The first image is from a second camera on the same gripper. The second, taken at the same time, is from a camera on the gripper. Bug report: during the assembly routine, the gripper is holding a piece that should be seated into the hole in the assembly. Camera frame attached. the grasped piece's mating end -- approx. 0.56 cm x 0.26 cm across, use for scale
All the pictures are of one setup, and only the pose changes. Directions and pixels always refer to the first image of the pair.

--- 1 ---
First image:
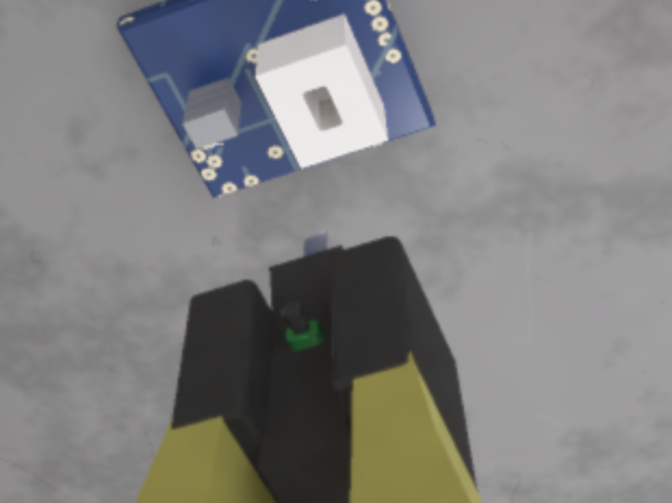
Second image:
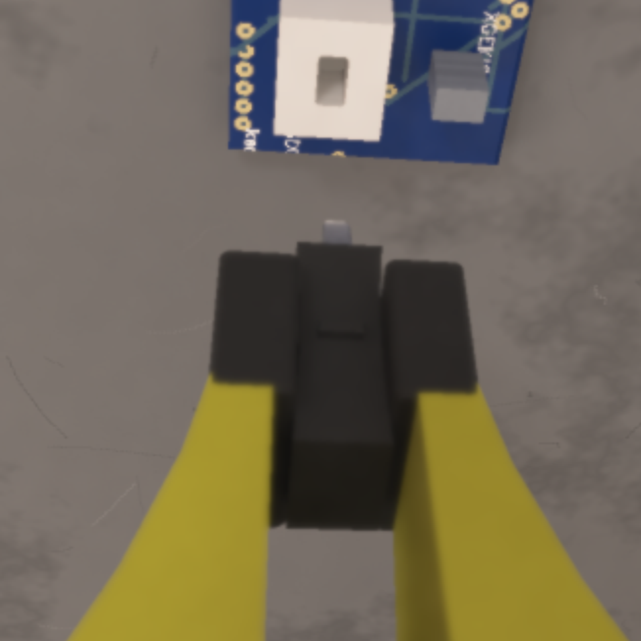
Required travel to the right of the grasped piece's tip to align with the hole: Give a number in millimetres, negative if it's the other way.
0.0
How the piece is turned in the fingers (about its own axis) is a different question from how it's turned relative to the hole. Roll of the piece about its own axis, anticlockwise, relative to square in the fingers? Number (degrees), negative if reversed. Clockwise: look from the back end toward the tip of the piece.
0.0
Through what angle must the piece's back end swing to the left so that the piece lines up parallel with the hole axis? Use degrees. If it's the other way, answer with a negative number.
0.0
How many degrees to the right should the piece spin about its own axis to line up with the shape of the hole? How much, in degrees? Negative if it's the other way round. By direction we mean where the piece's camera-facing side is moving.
0.0

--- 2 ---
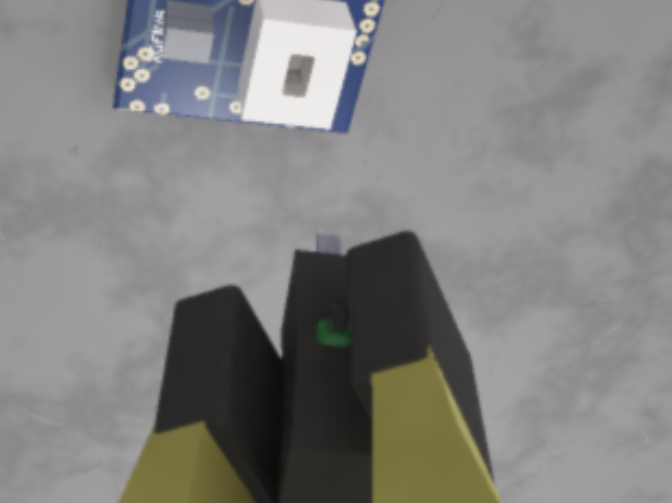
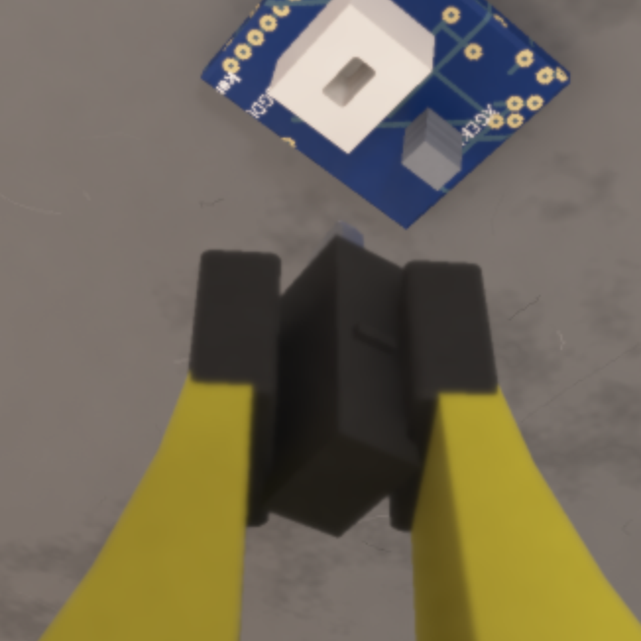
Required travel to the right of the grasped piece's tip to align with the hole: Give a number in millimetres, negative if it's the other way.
1.4
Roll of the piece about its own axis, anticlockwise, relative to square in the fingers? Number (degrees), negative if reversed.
-29.9
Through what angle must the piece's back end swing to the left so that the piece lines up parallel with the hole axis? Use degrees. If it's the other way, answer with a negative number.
-7.5
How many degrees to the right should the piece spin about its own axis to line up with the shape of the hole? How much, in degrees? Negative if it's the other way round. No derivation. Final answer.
4.2

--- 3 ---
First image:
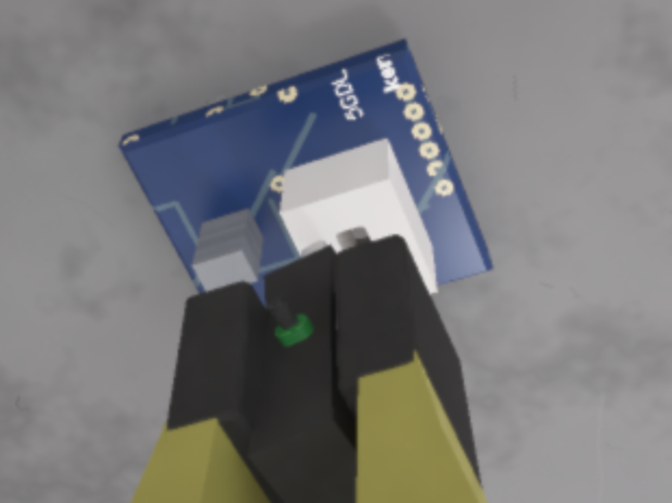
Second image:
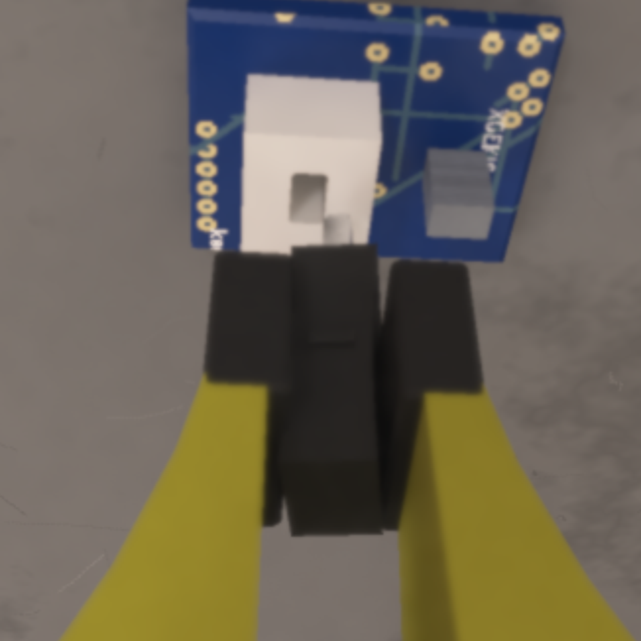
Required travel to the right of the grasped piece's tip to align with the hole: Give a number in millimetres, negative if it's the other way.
3.6
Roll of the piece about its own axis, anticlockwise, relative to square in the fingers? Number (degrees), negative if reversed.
8.2
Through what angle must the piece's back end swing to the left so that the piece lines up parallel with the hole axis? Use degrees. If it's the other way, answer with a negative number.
1.5
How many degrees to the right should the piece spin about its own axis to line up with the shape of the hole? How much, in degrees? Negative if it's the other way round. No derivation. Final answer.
8.2
